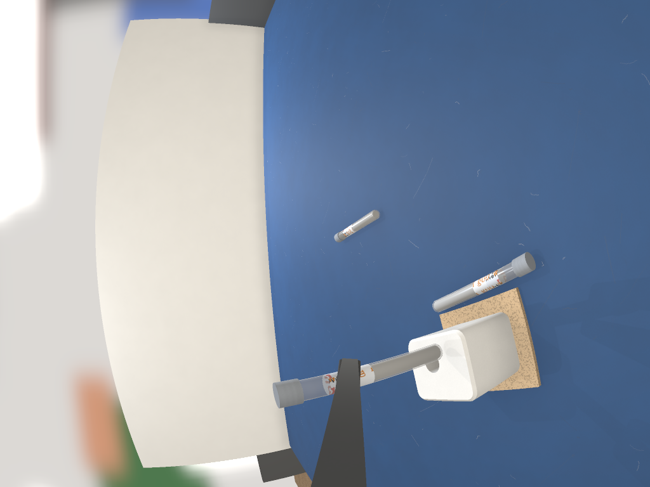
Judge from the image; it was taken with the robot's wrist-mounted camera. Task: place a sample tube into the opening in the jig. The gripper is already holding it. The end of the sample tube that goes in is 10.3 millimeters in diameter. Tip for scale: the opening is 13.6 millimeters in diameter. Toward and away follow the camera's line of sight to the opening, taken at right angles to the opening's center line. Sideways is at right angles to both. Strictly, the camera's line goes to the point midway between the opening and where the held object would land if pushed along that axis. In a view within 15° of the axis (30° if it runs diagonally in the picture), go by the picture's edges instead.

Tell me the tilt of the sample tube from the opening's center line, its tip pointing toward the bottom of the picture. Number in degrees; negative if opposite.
0

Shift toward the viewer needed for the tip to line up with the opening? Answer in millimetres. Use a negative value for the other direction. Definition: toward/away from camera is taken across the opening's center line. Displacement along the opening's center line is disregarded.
-16
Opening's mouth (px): (431, 363)
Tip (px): (437, 351)
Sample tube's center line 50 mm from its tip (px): (365, 374)
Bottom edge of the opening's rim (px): (435, 372)
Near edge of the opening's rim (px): (438, 360)
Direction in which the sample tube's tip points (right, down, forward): [0.92, -0.05, 0.39]
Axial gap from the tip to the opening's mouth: 7 mm
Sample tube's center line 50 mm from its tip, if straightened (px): (366, 375)
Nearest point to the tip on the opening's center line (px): (424, 366)
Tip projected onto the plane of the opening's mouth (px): (444, 348)
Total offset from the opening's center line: 17 mm
